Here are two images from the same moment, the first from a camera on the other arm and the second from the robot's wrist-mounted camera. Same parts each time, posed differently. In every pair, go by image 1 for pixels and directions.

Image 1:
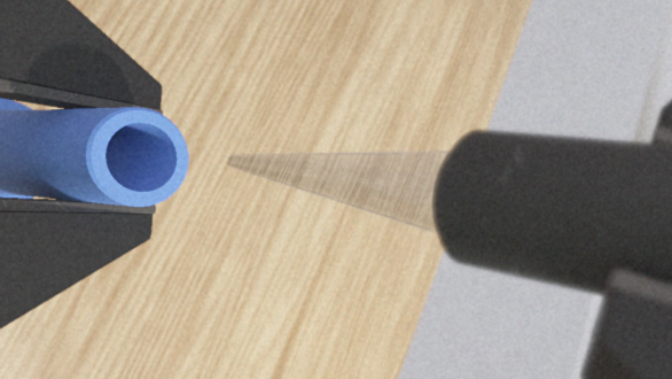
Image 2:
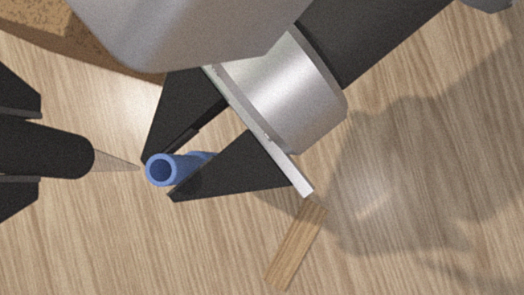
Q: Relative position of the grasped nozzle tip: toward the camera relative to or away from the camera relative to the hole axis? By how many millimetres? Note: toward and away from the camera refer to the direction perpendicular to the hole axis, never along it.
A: Toward, 1.5 mm

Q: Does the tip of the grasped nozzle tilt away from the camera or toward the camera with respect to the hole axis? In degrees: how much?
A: Away, 4°
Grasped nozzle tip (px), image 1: (234, 161)

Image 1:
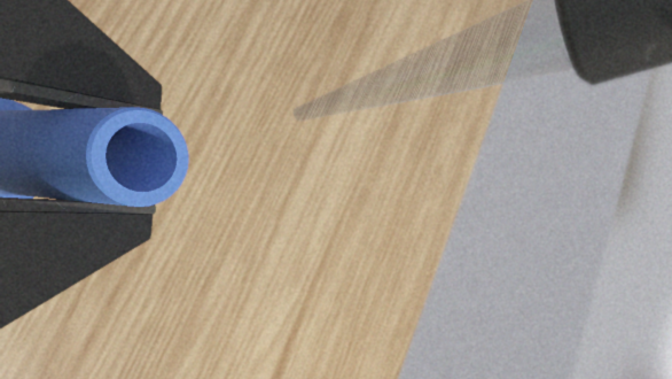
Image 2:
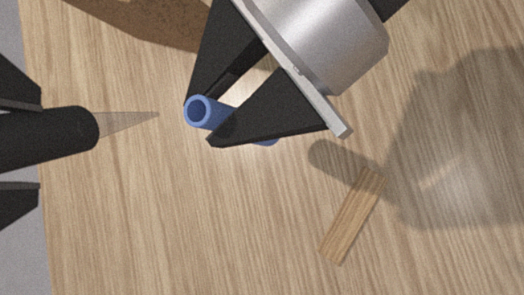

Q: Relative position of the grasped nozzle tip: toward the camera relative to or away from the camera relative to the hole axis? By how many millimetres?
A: Away, 2.3 mm

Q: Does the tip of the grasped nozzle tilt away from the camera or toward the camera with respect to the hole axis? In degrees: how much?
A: Toward, 8°
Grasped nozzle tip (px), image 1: (298, 114)
